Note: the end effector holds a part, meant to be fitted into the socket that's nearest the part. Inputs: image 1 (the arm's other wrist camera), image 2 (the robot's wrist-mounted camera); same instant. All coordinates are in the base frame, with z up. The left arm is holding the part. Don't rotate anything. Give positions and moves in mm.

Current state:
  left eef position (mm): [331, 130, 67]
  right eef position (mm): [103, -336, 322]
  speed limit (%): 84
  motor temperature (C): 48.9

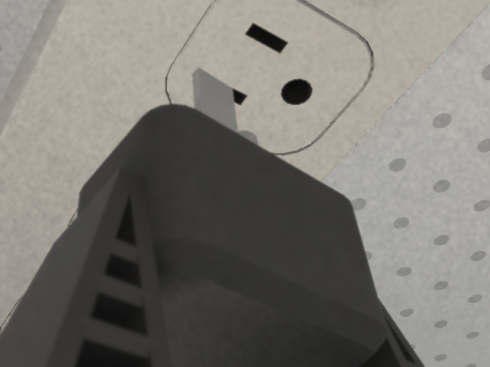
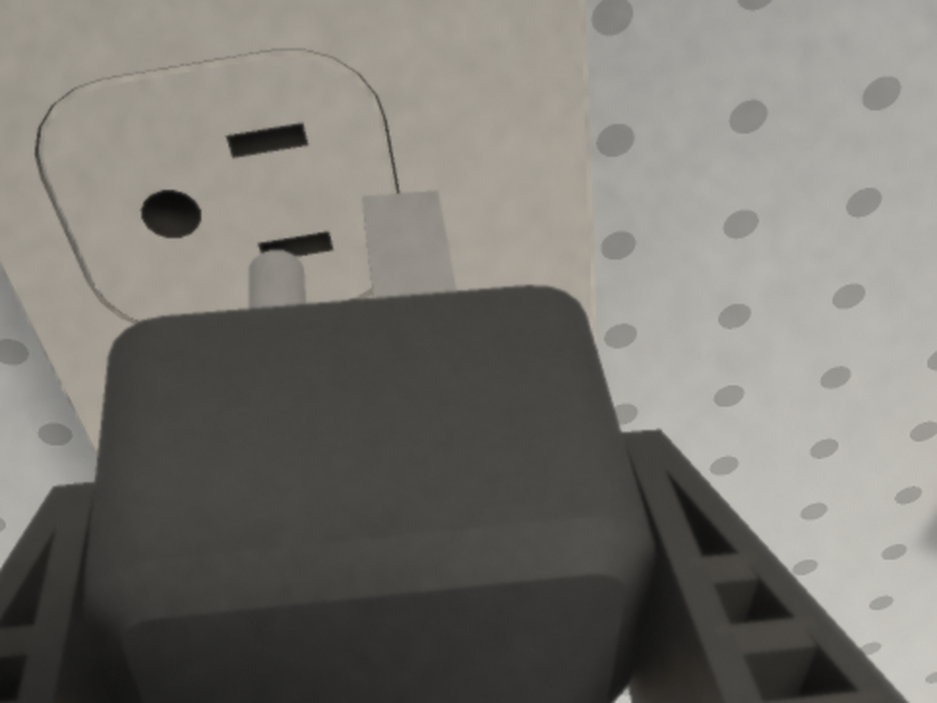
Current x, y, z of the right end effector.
[103, -336, 322]
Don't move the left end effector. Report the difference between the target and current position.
[0, 0, 0]
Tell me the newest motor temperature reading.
48.9 C
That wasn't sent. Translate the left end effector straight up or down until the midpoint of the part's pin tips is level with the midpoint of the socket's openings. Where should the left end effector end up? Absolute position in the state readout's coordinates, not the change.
[331, 130, 51]
